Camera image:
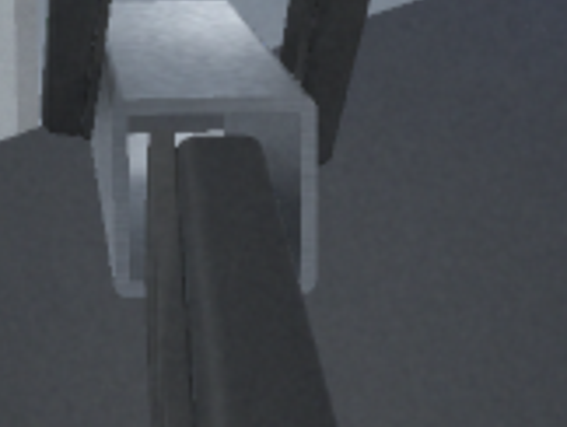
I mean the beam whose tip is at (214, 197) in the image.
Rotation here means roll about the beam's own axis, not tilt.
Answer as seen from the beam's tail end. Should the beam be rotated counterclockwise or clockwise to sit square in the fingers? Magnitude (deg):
9° counterclockwise
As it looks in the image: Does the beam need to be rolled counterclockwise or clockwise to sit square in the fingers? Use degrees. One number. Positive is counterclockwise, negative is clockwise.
-9
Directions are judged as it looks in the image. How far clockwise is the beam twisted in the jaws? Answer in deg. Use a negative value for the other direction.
-9
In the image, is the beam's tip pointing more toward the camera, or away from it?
Toward
